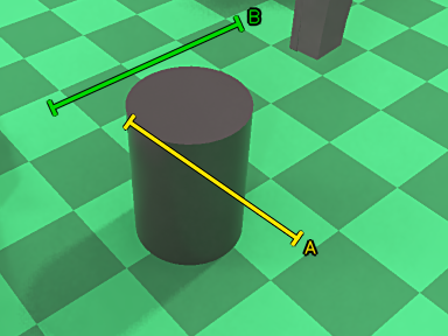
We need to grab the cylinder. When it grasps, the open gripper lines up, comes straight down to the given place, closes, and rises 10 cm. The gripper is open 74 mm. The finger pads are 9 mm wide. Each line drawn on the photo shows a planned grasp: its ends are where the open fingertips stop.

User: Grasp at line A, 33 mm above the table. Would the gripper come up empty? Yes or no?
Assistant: No
